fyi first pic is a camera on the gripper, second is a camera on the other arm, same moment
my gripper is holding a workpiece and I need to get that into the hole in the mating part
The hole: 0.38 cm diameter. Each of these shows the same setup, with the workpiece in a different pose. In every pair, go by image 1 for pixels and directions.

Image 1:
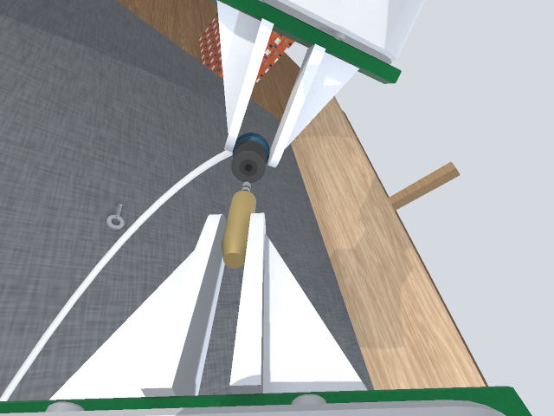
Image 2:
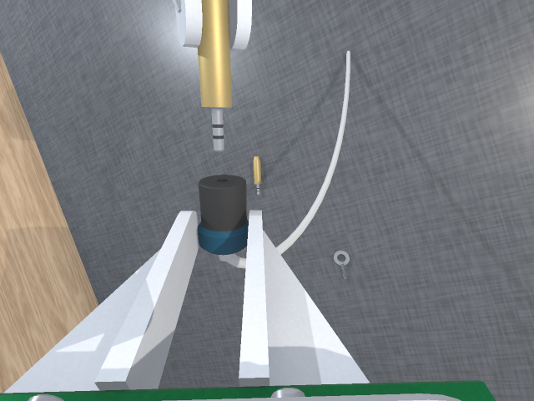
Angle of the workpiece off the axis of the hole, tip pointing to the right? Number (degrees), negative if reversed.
0.0

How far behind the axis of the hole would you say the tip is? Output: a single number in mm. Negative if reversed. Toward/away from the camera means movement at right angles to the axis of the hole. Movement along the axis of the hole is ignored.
+4

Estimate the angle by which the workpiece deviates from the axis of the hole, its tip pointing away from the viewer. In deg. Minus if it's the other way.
0.0
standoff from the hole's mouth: 9 mm

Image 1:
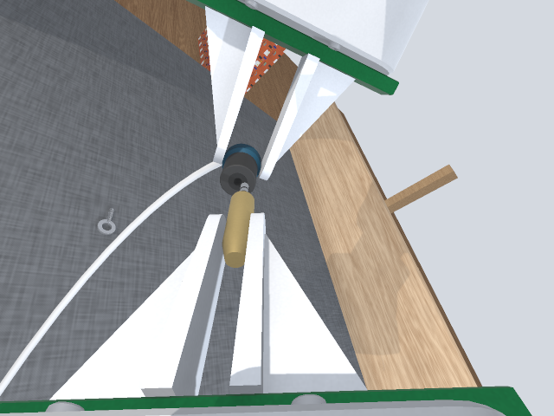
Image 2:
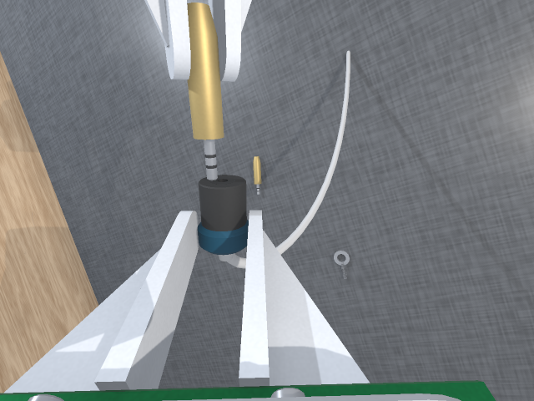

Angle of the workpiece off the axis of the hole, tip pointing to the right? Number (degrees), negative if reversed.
-1.3

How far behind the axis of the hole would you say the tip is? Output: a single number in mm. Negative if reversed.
+1

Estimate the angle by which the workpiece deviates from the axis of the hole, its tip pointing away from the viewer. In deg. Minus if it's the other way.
+1.2
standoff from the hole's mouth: 0 mm

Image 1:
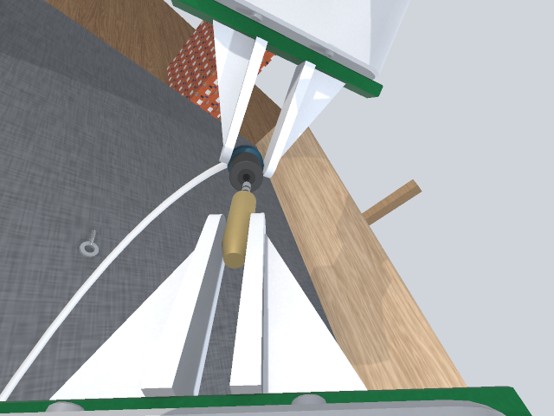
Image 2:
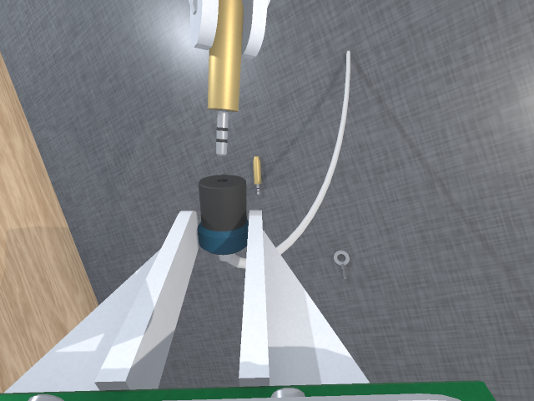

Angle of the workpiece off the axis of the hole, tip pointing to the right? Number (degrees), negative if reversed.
+6.3

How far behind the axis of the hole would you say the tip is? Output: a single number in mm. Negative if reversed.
0

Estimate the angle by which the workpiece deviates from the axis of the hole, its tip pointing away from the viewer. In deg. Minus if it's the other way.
-4.7
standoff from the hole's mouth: 8 mm
